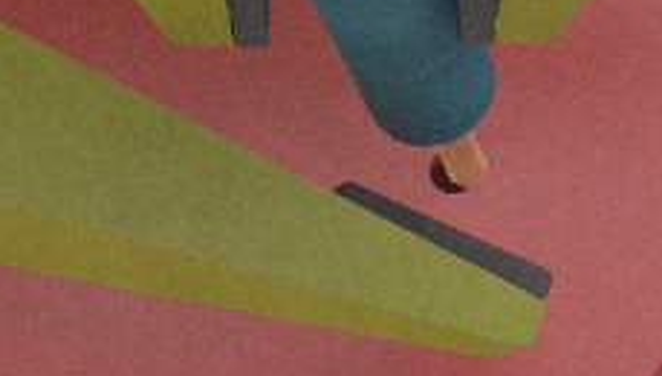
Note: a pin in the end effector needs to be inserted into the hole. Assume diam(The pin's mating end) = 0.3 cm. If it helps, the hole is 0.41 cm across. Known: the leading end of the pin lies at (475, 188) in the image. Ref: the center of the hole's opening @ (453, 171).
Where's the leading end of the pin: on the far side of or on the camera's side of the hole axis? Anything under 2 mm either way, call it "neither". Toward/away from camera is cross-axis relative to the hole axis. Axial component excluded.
camera's side
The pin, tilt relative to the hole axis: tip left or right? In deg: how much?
9 degrees right
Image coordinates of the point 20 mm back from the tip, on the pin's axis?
(430, 84)
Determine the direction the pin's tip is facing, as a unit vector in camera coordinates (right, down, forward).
[0.20, 0.21, 0.96]
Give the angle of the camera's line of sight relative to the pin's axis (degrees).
23
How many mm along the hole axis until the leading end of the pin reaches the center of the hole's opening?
9 mm
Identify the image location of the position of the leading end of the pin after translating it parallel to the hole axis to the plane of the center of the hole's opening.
(476, 231)
